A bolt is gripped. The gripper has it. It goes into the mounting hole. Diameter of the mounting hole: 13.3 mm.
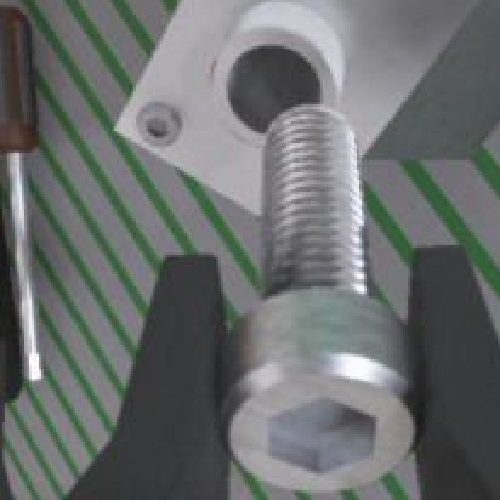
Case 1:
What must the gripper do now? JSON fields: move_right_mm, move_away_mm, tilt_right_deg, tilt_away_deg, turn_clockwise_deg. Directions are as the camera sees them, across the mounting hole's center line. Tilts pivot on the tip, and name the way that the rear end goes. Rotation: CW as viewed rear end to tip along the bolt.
{"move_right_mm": -6.4, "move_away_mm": 2.2, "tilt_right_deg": -8, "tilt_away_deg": -4, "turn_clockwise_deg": 0}
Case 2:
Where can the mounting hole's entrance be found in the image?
(274, 92)
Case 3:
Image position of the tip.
(310, 145)
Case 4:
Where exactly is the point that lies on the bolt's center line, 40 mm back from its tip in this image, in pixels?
(319, 382)
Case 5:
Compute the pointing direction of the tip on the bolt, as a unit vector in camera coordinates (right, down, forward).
[-0.05, -0.72, 0.69]
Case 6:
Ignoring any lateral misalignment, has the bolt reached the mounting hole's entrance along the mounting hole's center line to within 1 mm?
No
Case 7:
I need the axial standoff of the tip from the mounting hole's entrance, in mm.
16.4 mm
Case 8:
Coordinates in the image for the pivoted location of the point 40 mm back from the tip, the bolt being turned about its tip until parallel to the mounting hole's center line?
(266, 348)
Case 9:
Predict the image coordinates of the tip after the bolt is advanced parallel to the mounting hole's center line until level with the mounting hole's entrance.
(322, 91)
